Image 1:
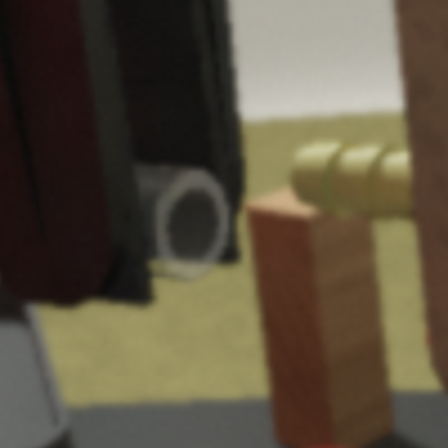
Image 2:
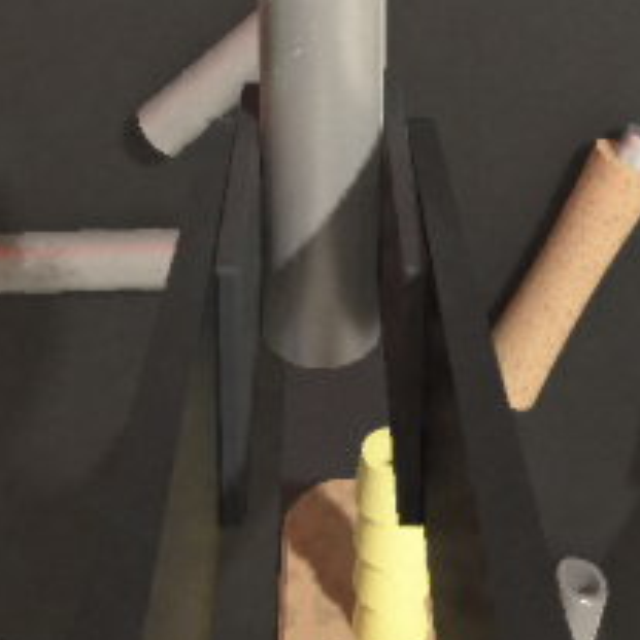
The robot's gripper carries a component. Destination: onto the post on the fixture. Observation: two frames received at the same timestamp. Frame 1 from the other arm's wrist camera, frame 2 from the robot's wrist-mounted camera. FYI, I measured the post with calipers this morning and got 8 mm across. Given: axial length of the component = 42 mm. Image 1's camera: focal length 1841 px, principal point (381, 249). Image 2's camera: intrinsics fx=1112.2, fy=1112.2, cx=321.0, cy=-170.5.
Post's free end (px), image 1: (308, 176)
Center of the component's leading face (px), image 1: (193, 225)
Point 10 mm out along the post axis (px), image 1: (238, 169)
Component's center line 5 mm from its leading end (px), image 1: (159, 221)
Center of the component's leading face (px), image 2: (321, 329)
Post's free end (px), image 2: (392, 450)
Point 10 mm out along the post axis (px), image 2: (394, 366)
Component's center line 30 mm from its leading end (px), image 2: (321, 62)
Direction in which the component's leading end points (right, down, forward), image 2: [0.00, 0.97, 0.23]
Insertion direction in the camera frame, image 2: [0.00, 0.97, 0.23]
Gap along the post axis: 11.0 mm
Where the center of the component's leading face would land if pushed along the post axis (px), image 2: (321, 418)
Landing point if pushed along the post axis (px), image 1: (270, 235)
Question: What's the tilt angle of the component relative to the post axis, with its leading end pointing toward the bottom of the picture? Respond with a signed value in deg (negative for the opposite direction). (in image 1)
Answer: 0
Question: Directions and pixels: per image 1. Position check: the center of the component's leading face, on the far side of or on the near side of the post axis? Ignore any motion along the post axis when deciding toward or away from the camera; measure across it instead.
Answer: Near side
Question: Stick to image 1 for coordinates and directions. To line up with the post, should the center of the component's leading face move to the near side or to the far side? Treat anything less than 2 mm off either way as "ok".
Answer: Far side
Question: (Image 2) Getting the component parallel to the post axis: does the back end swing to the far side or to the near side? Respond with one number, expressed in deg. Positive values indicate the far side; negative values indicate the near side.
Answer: 0
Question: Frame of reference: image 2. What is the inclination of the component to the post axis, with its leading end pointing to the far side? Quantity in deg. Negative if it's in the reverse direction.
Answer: 0
